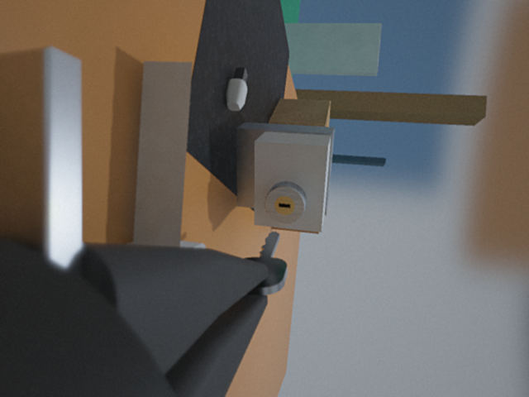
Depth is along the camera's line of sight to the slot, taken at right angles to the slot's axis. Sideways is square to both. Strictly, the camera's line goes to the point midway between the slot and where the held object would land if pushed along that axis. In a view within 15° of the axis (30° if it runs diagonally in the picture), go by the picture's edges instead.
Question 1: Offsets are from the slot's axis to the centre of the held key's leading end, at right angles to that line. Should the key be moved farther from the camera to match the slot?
No
